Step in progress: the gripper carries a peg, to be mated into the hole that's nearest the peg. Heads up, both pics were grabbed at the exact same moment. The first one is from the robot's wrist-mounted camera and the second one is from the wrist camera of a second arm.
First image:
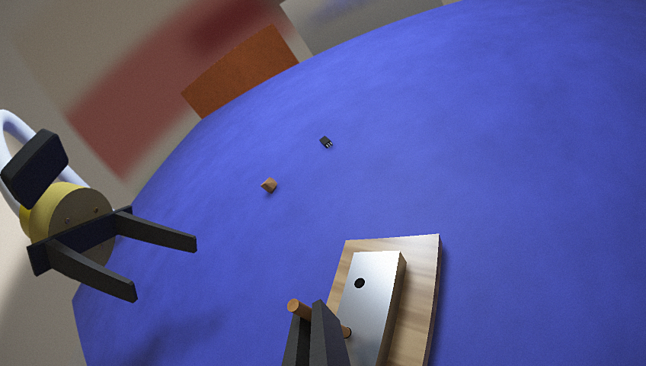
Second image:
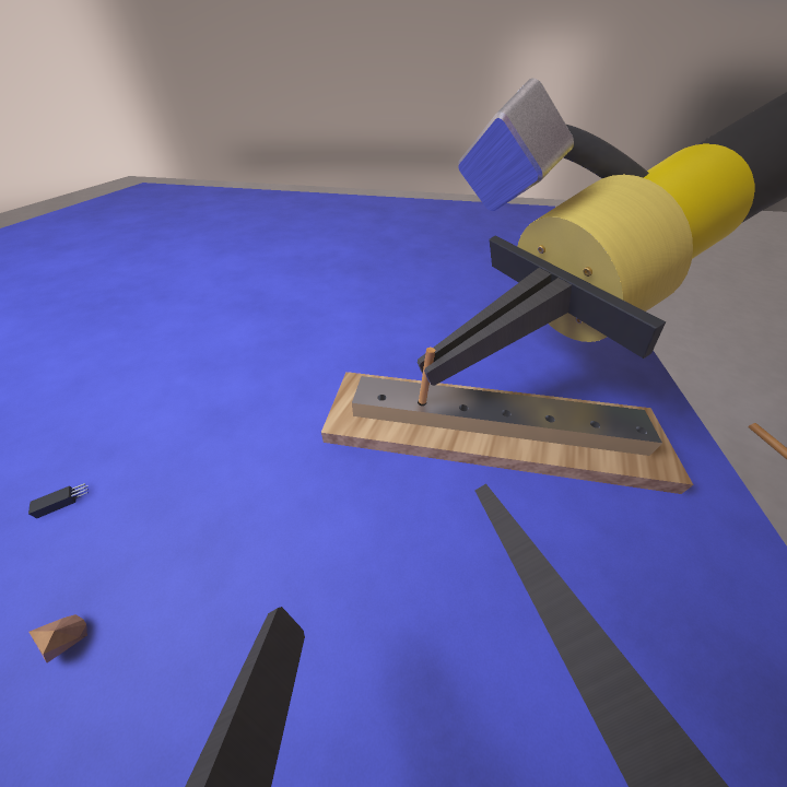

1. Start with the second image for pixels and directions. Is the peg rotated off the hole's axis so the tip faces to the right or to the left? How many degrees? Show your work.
Tip at (422, 401)
30 mm back along its center line: (428, 366)
If it were straight, that would be at (426, 366)
The difference has a component of 1.9 px to the right
At about 1.69 px/mm, that's 1.9 / 1.69 = 1.1 mm
Its rear end leans asin(1.1 / 30) = 2° that way, so its tip points to the left
=> 2° left
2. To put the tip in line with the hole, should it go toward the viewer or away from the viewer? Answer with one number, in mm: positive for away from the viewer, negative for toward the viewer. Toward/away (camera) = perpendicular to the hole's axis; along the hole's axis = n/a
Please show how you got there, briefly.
The second image: tip at (422, 401), hole at (422, 402)
The first image: tip at (345, 332), hole at (345, 332)
Let g be the gap along the axis, d the offset away from the second image's camera, and s the offset to the right in the second image
s ≈ 0.1 mm
In the second image it looks 1.0 mm out along the axis: 0.69 g + 0.72 d = 1.0
In the first image it looks 0.2 mm out along the axis: 0.51 g - 0.81 d - 0.29 s = 0.2
Solving: g = 1.1 mm, d = 0.4 mm
=> -0.4
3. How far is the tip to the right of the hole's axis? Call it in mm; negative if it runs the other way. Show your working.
Tip at (422, 401), hole at (422, 402)
Gap along the axis ≈ 1.1 mm
Pushed straight in, it lands at (422, 402)
Its miss has a component of 0.1 px to the right
Scale that way ≈ 1.51 px/mm
Offset = 0.1 / 1.51 = 0.1 mm
=> 0.1
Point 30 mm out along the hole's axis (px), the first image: (312, 313)
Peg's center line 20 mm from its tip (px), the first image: (324, 321)
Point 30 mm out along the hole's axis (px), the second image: (425, 368)
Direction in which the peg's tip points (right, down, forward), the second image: [-0.05, 0.71, 0.70]
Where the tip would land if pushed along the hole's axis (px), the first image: (346, 333)
